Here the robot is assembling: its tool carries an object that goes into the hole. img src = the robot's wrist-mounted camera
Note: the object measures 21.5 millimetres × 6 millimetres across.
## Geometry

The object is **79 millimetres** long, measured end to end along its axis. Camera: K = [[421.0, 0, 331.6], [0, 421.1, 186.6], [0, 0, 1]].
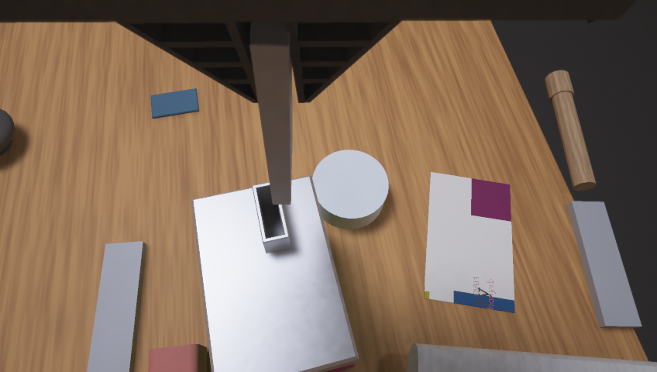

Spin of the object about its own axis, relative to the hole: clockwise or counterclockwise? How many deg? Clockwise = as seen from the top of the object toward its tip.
Clockwise, 13°
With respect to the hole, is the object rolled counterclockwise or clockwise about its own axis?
Clockwise
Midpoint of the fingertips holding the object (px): [281, 89]
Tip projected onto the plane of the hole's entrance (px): [287, 213]
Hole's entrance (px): [270, 210]
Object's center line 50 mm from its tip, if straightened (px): [270, 74]
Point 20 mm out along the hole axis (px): [265, 189]
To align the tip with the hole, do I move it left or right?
Left
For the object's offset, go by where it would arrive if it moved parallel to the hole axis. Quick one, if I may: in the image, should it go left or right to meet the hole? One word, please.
left
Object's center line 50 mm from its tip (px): [277, 91]
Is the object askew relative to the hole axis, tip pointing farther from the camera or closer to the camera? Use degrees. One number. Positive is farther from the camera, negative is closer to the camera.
6
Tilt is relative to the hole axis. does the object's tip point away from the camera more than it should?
yes
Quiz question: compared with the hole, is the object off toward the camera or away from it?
Toward it
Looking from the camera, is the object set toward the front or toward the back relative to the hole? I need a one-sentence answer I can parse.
It is set toward the front.
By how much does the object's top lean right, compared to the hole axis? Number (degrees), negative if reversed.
1
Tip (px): [282, 174]
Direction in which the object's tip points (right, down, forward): [-0.09, 0.35, 0.93]
